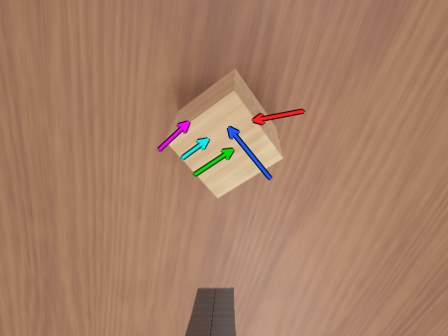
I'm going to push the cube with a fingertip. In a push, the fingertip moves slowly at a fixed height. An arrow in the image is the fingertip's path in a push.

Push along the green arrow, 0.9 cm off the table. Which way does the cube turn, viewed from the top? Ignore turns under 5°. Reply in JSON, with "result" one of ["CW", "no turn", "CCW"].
{"result": "CCW"}

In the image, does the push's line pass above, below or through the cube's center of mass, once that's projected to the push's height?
Below it

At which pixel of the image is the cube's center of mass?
[226, 132]

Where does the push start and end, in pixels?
From [195, 174] to [231, 150]
